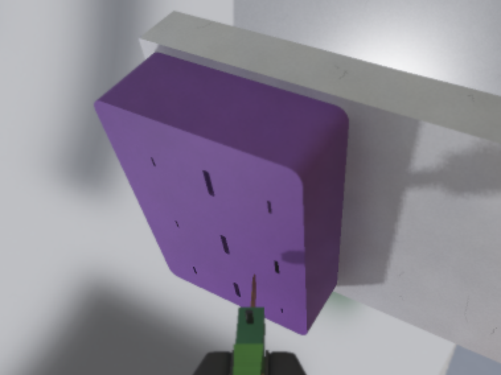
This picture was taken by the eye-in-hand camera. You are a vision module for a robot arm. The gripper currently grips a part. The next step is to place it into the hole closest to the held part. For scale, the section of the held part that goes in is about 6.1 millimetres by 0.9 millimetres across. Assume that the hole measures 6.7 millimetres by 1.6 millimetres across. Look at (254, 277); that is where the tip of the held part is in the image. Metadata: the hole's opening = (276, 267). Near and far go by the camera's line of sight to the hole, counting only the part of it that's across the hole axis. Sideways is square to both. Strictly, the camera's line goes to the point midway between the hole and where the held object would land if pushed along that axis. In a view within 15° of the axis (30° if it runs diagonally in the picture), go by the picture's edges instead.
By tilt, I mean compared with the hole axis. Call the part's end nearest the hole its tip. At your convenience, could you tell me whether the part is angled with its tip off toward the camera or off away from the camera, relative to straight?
Away
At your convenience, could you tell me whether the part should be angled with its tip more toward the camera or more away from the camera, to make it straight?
Toward
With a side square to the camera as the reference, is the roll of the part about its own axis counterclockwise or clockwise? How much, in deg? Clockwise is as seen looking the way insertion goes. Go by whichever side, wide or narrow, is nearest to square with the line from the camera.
Hard to tell from this view: probably between 8° clockwise and 24° counterclockwise. A closer look or another angle would help.
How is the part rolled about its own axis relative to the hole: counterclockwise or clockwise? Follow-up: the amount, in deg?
Unclear from this view: probably between 16° clockwise and 15° counterclockwise. A closer look or another angle would help.
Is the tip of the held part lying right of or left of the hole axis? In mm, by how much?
3.6 mm left
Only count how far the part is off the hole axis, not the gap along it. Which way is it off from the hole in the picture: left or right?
Left
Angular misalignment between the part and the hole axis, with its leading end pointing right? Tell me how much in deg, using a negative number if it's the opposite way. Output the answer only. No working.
-24
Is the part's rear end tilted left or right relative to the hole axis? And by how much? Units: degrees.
24° right
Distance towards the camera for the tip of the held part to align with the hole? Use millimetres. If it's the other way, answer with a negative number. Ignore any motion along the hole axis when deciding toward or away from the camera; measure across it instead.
-0.4
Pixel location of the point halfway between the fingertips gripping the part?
(251, 357)
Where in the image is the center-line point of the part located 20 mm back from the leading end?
(251, 332)
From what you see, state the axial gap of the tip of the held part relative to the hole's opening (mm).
7.6
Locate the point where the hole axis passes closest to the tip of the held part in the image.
(264, 284)
